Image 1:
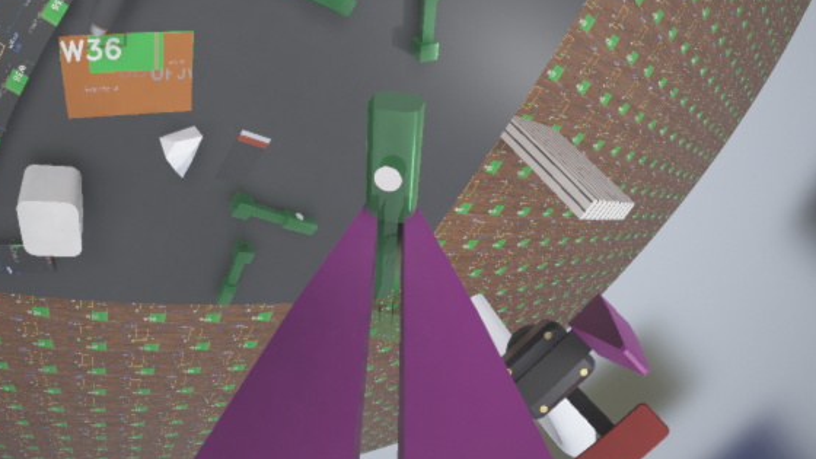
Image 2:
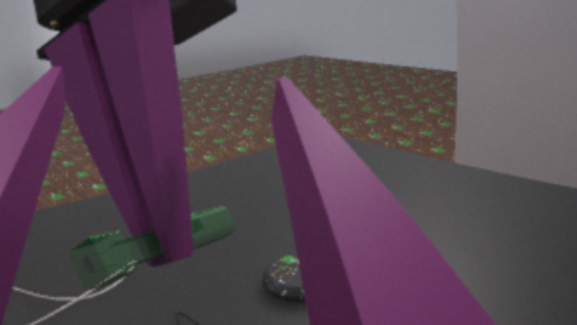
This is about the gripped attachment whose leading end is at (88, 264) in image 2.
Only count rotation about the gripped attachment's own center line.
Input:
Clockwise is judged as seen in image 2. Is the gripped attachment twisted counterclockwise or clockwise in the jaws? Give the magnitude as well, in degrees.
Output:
11° counterclockwise
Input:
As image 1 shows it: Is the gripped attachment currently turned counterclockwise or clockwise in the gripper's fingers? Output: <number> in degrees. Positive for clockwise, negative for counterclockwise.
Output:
11
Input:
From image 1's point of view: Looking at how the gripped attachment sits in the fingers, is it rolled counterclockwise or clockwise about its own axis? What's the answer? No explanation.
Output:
clockwise
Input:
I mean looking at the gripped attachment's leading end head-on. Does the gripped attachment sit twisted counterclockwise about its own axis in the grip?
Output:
yes
